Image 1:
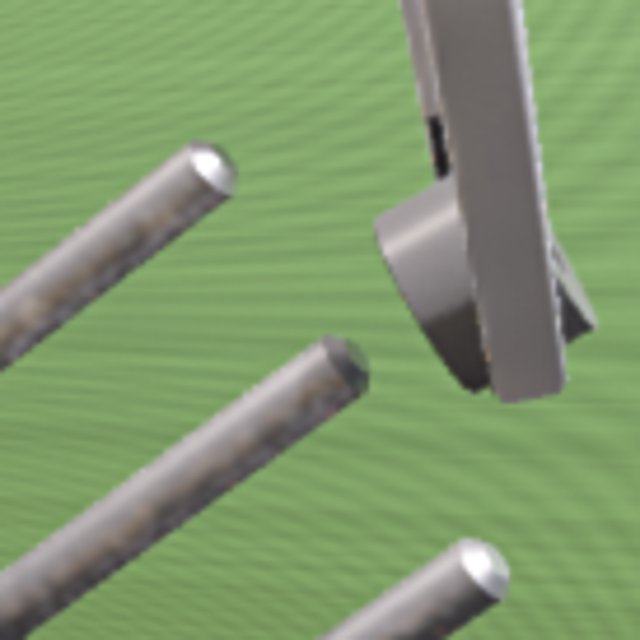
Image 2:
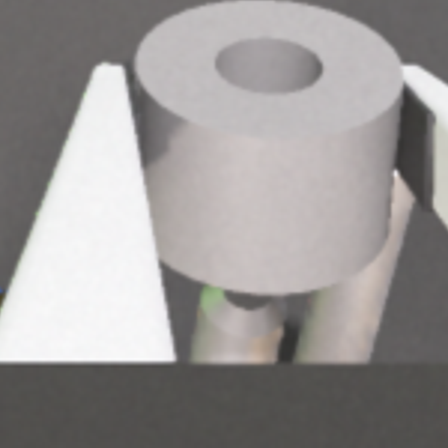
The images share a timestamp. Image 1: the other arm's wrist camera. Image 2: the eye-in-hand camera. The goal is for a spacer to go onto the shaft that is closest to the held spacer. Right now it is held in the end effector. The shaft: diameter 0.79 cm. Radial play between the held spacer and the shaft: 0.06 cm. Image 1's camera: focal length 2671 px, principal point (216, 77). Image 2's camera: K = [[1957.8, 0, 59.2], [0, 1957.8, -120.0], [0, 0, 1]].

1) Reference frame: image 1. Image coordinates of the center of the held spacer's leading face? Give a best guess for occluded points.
(423, 306)

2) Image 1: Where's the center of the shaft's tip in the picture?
(357, 355)

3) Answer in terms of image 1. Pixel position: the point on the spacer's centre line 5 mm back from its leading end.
(462, 284)

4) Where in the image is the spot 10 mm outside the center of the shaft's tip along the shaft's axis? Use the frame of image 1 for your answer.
(426, 305)

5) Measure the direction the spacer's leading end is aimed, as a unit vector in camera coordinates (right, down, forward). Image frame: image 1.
[-0.85, 0.50, 0.16]

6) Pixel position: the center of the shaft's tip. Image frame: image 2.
(246, 290)

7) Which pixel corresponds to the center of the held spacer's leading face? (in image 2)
(260, 216)

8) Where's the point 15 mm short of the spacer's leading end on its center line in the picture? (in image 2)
(268, 70)

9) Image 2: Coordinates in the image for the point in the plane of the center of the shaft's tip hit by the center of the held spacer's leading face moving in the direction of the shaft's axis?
(244, 290)

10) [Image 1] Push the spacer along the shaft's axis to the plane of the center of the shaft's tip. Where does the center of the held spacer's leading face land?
(357, 354)

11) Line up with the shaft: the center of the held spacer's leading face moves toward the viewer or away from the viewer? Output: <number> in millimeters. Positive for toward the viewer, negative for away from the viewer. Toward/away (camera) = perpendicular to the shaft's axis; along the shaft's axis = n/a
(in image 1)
+0.2

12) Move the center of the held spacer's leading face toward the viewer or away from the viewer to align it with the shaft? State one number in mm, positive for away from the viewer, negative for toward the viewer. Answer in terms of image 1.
-0.2

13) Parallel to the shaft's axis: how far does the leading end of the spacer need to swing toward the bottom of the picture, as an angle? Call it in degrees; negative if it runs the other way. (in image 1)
+7

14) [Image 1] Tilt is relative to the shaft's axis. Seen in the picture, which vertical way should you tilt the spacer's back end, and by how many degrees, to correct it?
Up, 7°

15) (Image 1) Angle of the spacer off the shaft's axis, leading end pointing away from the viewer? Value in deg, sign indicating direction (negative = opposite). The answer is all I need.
-10

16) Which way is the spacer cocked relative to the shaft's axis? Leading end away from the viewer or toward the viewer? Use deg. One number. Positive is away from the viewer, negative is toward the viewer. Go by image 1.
-10

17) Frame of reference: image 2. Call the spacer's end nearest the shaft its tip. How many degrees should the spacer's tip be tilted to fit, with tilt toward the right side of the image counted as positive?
-7°

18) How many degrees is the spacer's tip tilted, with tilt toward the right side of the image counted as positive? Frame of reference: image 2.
7°
